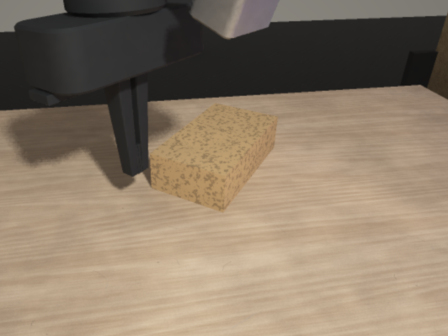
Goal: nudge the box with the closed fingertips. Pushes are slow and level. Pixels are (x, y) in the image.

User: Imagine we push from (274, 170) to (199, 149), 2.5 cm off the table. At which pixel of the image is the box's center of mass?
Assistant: (218, 150)

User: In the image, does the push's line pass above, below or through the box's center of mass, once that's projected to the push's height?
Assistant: Below it

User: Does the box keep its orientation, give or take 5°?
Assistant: No
